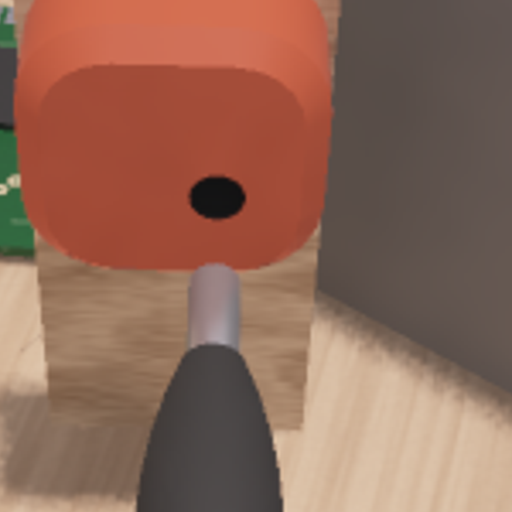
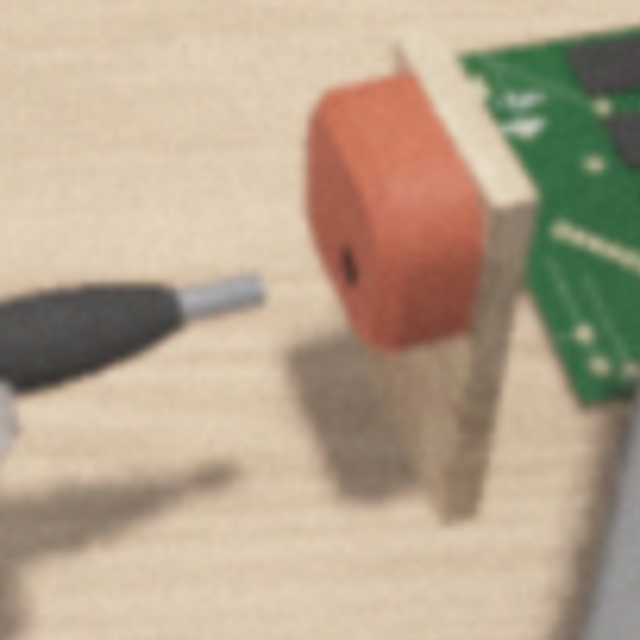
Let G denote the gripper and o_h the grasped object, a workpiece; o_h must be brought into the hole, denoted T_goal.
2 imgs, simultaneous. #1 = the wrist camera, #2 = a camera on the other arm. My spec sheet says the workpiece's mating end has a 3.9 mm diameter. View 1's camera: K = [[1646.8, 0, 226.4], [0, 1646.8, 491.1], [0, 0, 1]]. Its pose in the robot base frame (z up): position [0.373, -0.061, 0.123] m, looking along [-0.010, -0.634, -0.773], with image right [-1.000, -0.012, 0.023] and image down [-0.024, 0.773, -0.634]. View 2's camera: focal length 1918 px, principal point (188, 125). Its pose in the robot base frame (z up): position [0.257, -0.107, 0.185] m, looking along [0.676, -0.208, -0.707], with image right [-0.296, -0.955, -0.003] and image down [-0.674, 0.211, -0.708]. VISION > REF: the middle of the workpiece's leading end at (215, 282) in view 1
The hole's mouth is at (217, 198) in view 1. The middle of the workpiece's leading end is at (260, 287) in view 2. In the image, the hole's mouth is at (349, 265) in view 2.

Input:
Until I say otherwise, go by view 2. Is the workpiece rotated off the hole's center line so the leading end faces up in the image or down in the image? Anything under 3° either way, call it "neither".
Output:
neither
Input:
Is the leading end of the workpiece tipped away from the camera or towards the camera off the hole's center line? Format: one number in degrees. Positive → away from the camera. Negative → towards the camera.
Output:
0
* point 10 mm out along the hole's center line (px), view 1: (215, 287)
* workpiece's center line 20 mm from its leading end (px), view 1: (210, 490)
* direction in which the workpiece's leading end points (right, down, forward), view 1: [0.01, -0.77, 0.63]
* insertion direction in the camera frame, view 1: [0.01, -0.77, 0.63]
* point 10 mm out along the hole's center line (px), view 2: (254, 288)
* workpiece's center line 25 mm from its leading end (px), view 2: (16, 346)
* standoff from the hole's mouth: 9.3 mm
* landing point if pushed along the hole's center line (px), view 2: (348, 266)
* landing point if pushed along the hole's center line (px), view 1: (217, 199)
